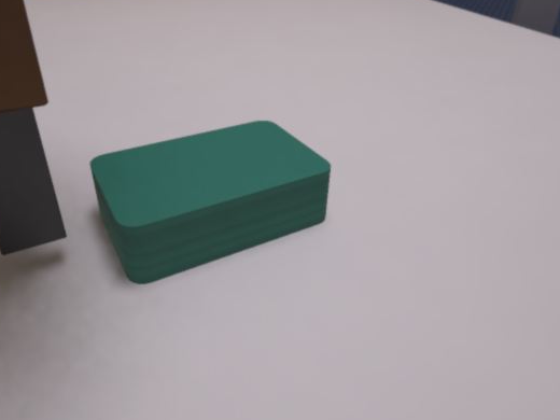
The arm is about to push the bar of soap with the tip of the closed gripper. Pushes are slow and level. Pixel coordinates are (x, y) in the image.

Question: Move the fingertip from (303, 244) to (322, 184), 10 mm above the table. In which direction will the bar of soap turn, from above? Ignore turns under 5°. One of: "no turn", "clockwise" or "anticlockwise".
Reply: anticlockwise
